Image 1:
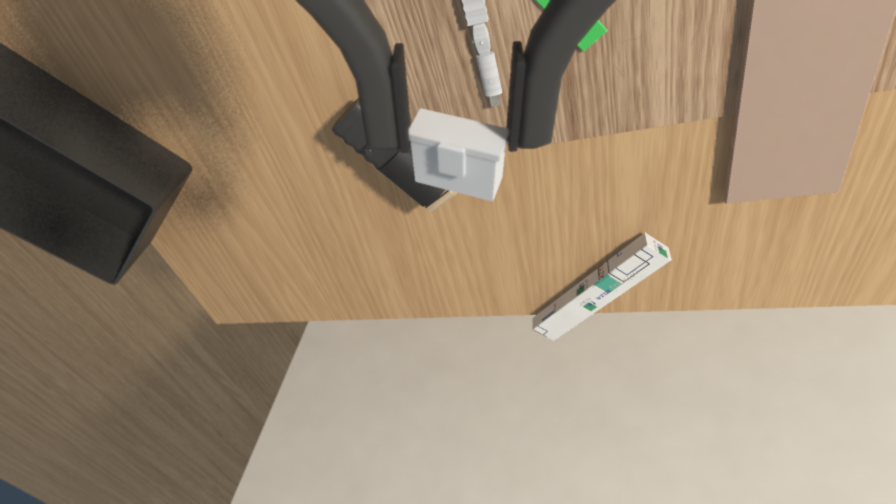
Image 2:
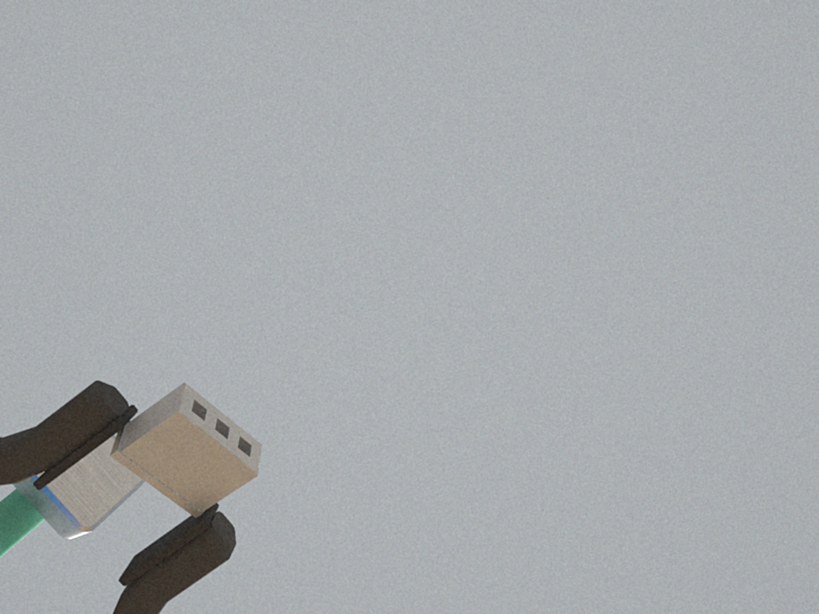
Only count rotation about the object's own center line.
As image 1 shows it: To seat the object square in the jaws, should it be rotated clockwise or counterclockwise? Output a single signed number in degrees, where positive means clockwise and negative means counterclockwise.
-19
